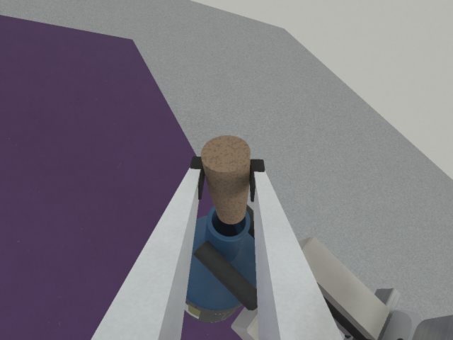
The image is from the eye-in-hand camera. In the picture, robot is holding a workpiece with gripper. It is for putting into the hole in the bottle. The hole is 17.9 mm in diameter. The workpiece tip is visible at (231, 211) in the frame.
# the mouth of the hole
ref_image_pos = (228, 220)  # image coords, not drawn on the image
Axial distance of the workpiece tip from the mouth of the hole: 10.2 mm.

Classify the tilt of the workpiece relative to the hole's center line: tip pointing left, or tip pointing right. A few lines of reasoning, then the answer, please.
Tip at (231, 211)
30 mm back along its center line: (227, 173)
If it were straight, that would be at (240, 179)
The difference has a component of 14.4 px left
At about 2.48 px/mm, that's 14.4 / 2.48 = 5.8 mm
Its back end leans asin(5.8 / 30) = 11° that way, so its tip points right
Answer: Right

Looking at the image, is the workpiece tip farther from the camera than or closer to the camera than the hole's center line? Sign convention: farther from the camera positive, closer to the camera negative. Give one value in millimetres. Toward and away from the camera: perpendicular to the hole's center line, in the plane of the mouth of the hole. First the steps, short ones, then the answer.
Tip at (231, 211), hole at (228, 220)
Gap along the axis ≈ 10.2 mm
Pushed straight in, it lands at (228, 219)
Its miss has a component of 0.2 px farther from the camera
Scale that way ≈ 1.8 px/mm
Offset = 0.2 / 1.8 = 0.1 mm
Answer: +0.1

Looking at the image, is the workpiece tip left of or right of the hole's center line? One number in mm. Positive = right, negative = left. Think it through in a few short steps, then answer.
Tip at (231, 211), hole at (228, 220)
Gap along the axis ≈ 10.2 mm
Pushed straight in, it lands at (228, 219)
Its miss has a component of 0.1 px left
Scale that way ≈ 1.95 px/mm
Offset = 0.1 / 1.95 = 0.1 mm
Answer: -0.1

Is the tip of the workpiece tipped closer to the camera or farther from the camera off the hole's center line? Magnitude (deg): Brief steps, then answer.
Tip at (231, 211)
30 mm back along its center line: (227, 173)
If it were straight, that would be at (240, 179)
The difference has a component of 3.7 px farther from the camera
At about 2.1 px/mm, that's 3.7 / 2.1 = 1.8 mm
Its back end leans asin(1.8 / 30) = 3° that way, so its tip points closer to the camera
Answer: 3° closer

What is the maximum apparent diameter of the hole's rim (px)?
35

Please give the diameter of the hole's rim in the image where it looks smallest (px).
32

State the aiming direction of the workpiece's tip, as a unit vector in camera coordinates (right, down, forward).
[0.06, 0.63, 0.78]

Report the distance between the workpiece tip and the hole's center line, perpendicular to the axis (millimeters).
0.1
